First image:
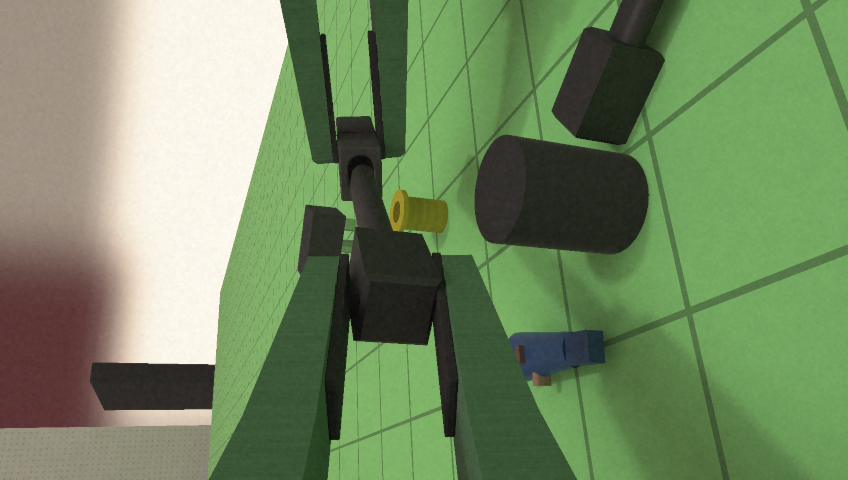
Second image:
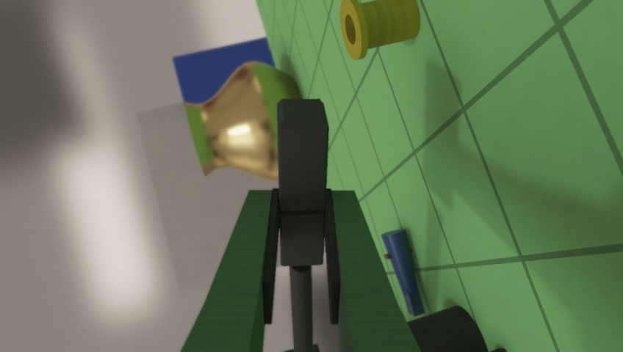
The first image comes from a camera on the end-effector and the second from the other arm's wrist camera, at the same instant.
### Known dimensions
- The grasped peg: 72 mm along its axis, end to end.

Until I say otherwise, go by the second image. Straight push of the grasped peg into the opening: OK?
No. Roll the grasped peg 10 degrees counterclockwise, as seen from its rear end. Then slide it straight in.
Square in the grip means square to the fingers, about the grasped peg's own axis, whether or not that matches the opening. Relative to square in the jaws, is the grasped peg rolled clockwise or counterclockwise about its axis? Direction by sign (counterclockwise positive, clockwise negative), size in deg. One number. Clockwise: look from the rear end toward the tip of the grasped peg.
-10
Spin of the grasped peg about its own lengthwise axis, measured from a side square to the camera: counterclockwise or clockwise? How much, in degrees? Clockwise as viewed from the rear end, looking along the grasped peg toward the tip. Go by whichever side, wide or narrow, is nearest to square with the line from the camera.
12 degrees clockwise
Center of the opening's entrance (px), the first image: x=361, y=174
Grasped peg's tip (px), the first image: x=361, y=181
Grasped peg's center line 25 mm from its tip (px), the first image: x=370, y=214
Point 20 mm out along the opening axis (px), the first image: x=365, y=197
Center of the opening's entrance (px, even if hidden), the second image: x=300, y=248
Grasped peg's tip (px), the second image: x=300, y=260
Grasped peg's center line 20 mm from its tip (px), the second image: x=301, y=305
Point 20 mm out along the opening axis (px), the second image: x=300, y=296
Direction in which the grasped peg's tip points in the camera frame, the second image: [-0.01, -0.83, -0.55]
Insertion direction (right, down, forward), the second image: [0.02, -0.85, -0.53]
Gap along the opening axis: 5.0 mm
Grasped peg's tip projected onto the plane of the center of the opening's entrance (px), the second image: x=300, y=247
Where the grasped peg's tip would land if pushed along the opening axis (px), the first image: x=360, y=175
